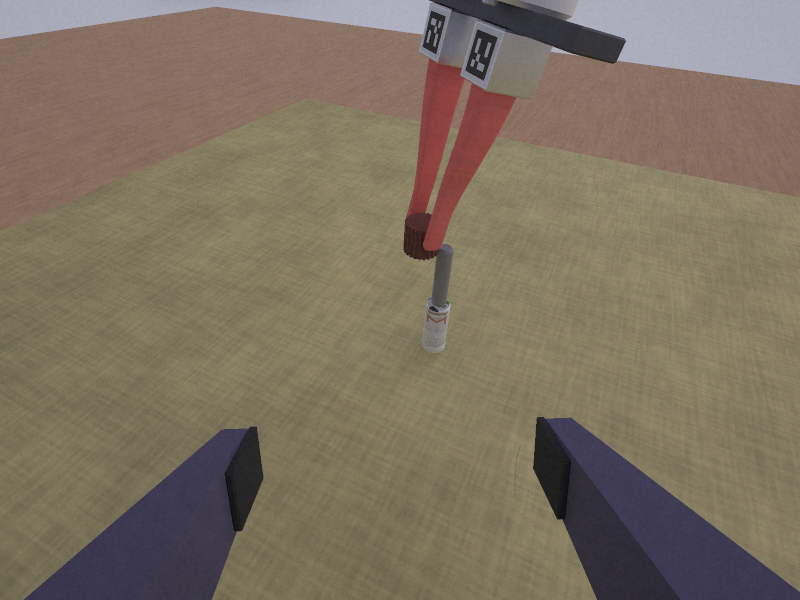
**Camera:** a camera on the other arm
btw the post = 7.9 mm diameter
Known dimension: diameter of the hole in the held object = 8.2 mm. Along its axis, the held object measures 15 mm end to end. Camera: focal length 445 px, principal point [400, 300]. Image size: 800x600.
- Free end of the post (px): [445, 247]
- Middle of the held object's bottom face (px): [421, 249]
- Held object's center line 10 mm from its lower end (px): [423, 230]
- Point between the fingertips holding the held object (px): [421, 237]
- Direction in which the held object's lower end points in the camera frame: [-0.05, 0.75, 0.65]
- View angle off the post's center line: 57°
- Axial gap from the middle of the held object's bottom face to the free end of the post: 2.1 mm
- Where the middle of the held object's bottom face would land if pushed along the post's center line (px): [420, 253]
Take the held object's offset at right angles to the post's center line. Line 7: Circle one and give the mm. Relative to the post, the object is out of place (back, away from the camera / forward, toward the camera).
Forward, toward the camera, 7.2 mm
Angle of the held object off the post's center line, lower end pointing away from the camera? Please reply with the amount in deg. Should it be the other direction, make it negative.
1
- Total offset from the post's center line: 13.3 mm
